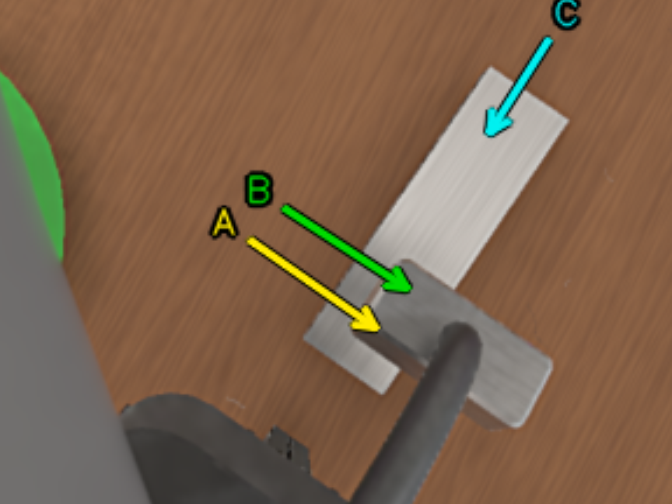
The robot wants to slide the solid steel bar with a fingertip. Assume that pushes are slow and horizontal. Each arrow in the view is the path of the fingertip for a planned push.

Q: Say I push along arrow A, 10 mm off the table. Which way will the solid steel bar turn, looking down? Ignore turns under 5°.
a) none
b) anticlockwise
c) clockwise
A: b
